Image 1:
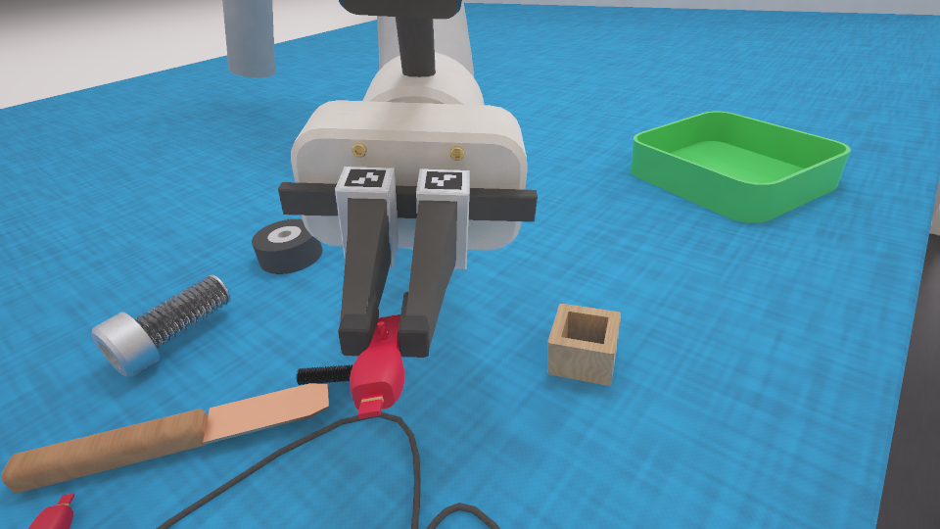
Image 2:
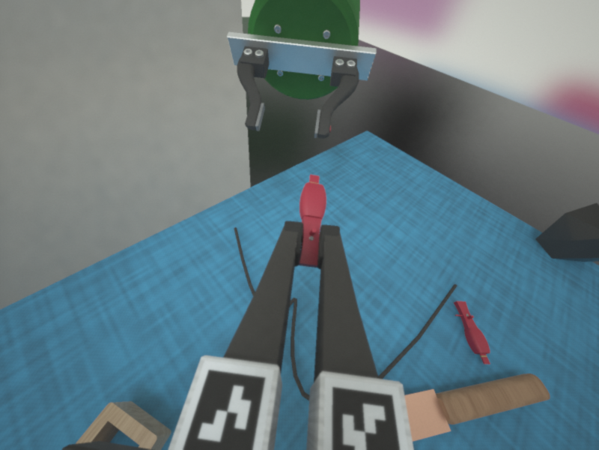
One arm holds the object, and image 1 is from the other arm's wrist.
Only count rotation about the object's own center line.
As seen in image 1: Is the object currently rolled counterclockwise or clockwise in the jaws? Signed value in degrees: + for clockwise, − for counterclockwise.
-11
